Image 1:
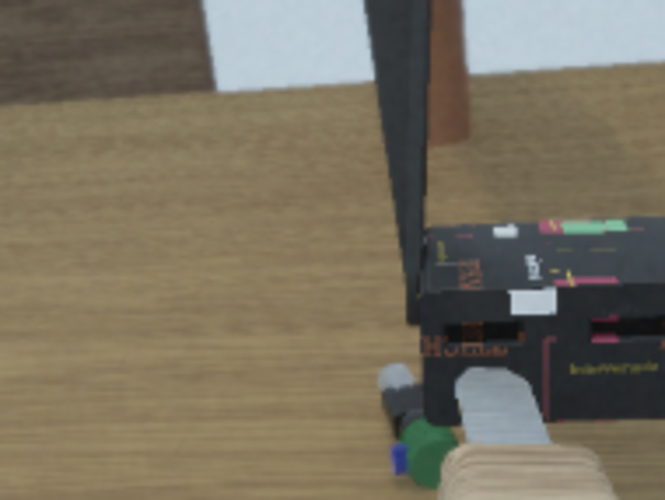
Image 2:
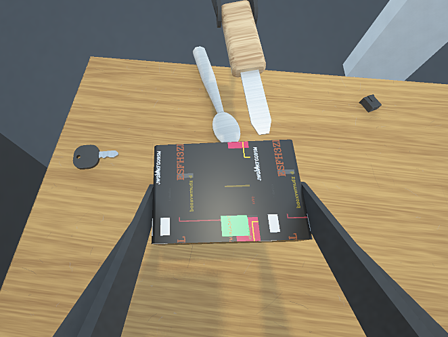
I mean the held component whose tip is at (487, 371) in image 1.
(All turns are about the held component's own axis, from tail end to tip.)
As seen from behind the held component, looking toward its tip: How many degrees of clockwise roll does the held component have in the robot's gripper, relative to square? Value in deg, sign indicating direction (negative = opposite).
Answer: +5
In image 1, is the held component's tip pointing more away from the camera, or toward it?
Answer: Away
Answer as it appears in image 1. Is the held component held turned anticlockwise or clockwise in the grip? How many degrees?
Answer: Clockwise, 5°
